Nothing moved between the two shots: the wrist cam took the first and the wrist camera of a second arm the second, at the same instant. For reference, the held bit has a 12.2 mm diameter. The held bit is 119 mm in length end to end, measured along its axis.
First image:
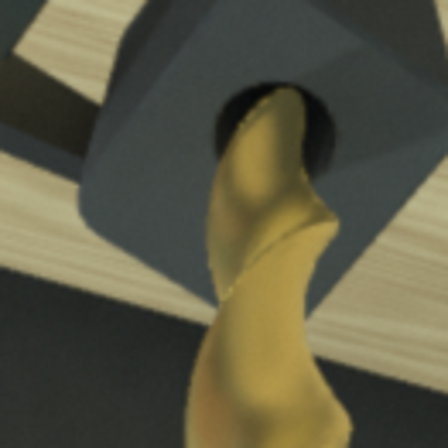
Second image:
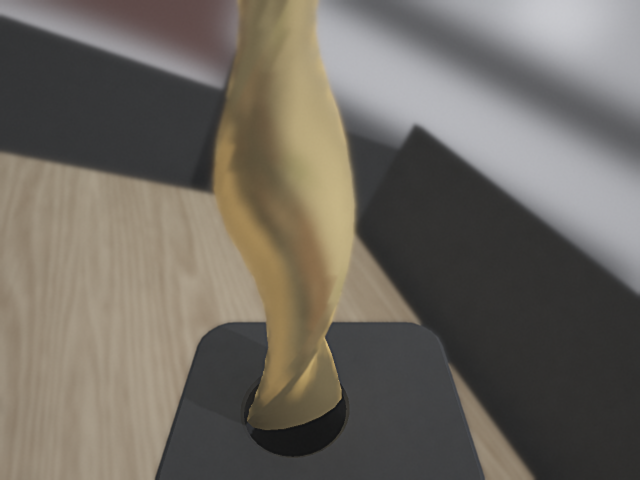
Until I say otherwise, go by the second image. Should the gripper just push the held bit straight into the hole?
Yes. It's lined up and straight, so push it straight in.
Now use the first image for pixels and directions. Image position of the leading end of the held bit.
x=274, y=139
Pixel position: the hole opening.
x=275, y=138
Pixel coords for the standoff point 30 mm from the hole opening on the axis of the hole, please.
x=272, y=292
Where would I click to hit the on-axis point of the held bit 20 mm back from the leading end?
x=272, y=235
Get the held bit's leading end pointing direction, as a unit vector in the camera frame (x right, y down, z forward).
[0.01, -0.39, 0.92]
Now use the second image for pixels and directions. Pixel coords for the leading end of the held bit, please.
x=295, y=405
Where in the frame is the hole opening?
x=295, y=406
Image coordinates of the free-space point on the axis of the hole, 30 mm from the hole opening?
x=284, y=183
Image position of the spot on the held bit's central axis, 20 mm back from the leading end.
x=289, y=274
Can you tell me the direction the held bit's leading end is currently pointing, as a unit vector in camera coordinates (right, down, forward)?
[0.00, 0.84, 0.54]
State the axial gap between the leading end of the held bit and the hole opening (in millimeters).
0.2
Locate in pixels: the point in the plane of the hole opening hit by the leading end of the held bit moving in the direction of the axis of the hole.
x=295, y=406
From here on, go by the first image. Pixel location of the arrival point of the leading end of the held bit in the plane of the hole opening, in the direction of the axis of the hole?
x=275, y=139
